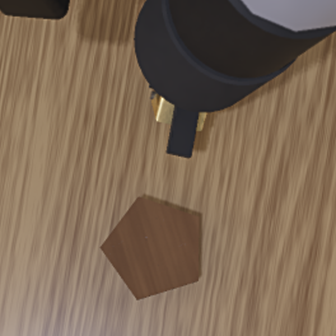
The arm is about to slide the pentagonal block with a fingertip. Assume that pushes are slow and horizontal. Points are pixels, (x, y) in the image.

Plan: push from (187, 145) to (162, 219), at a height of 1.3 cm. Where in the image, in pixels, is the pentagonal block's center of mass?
(154, 249)

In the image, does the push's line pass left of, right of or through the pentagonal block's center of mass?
Through it

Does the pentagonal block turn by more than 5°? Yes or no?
No
